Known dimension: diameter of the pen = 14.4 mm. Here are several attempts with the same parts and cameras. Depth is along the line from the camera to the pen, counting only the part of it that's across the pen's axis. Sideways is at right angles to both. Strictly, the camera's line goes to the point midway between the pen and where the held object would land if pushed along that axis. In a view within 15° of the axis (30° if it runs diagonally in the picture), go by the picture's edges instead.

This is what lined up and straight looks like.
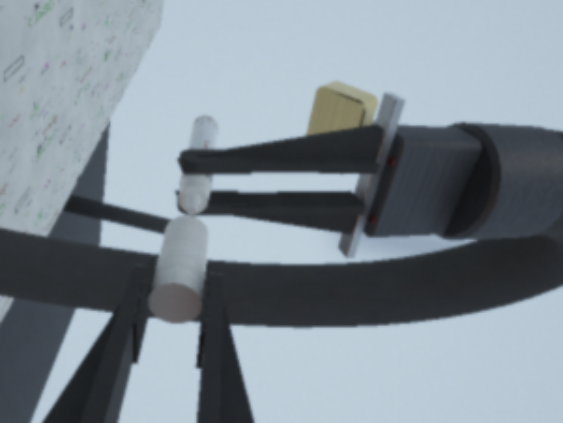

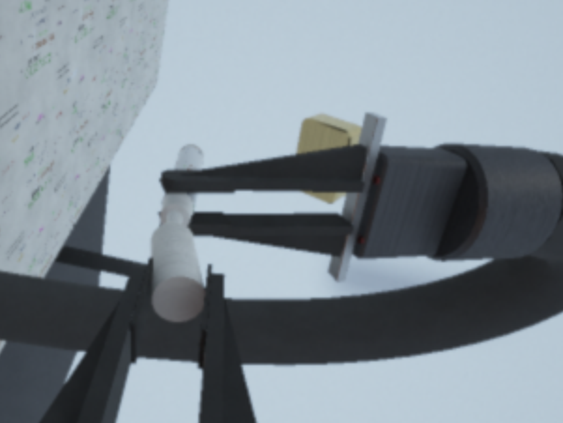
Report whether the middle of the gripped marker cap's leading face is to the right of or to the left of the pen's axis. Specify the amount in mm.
Right, 1.6 mm

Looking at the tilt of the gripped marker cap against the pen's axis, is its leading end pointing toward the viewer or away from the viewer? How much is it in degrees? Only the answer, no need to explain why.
Away, 3 degrees

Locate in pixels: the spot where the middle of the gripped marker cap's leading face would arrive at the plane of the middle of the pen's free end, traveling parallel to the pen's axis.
(175, 230)

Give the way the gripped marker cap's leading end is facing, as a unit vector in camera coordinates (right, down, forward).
[-0.20, -0.48, 0.85]

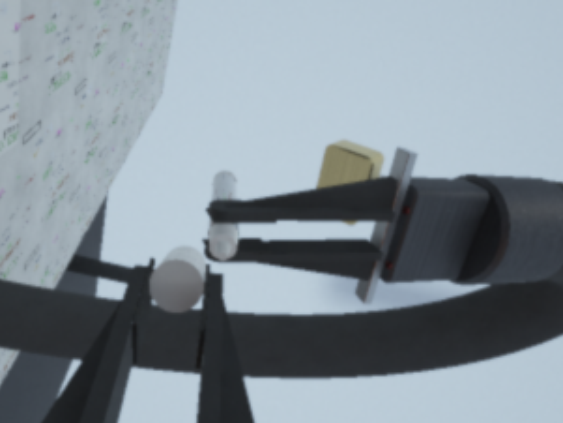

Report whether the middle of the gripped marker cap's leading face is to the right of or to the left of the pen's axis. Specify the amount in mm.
Left, 15.7 mm

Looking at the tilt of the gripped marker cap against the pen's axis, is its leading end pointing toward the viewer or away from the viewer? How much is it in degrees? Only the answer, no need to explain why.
Away, 20 degrees

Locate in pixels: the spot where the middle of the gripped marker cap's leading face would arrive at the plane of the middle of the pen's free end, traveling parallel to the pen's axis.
(188, 246)

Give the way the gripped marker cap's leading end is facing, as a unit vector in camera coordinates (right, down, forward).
[-0.09, -0.16, 0.98]

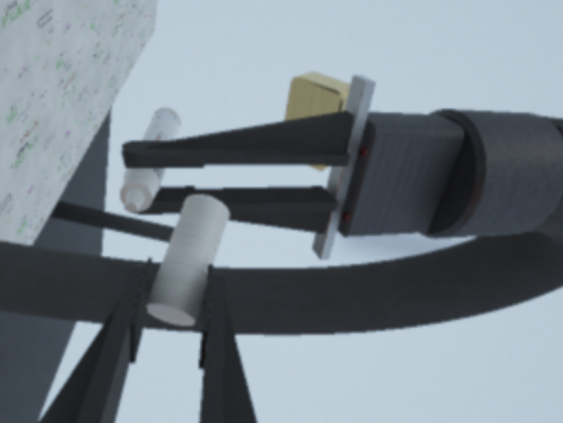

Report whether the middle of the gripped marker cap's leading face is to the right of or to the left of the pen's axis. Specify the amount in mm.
Right, 27.3 mm

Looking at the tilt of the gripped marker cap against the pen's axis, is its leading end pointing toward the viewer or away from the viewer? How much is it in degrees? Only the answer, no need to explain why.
Toward, 32 degrees

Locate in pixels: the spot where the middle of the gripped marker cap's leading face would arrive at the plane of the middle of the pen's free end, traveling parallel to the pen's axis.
(208, 202)

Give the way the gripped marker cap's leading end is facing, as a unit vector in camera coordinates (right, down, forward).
[0.24, -0.87, 0.43]

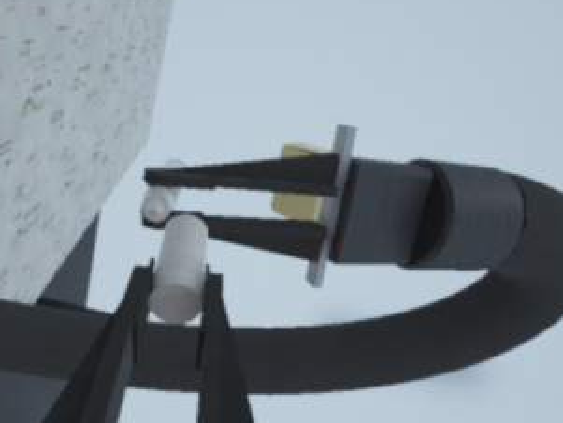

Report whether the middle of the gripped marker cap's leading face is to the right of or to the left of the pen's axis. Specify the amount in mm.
Right, 15.7 mm

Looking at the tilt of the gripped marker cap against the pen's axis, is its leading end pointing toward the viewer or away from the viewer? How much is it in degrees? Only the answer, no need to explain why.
Toward, 14 degrees

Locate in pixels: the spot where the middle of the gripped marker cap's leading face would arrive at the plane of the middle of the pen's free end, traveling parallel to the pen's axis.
(189, 218)

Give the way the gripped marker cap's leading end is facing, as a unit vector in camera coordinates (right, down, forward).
[-0.04, -0.59, 0.80]
